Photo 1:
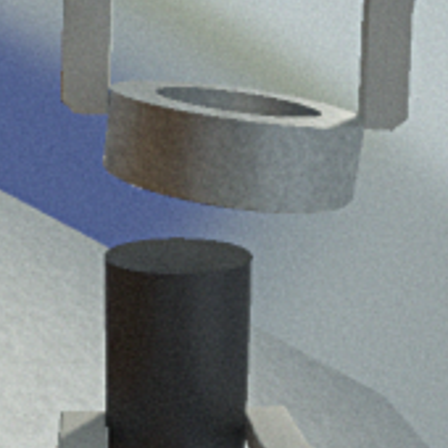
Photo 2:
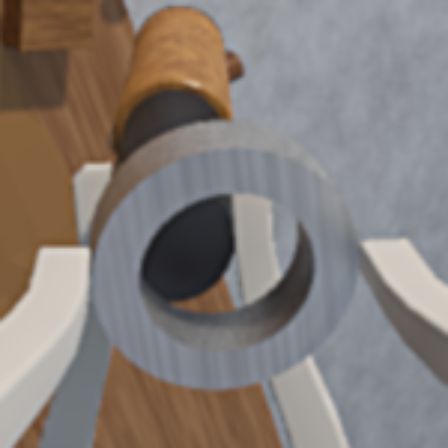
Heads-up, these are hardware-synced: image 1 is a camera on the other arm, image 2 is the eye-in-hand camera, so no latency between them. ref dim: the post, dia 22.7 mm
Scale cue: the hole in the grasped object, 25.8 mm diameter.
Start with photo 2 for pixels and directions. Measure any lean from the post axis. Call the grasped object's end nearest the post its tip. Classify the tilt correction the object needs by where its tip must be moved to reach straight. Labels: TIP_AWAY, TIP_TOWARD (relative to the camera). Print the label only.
TIP_AWAY
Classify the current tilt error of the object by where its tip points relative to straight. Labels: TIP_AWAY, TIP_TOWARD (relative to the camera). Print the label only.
TIP_TOWARD
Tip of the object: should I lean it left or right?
Right.
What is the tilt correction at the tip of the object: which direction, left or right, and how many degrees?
Right, 7°
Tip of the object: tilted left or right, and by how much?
Left by 7°
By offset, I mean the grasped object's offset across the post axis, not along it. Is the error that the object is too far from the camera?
No
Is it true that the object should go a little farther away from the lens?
Yes
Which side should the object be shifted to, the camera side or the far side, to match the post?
The far side, 4.9 mm.
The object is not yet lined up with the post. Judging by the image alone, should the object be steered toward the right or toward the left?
Toward the left
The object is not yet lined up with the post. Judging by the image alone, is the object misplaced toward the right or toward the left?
Toward the right
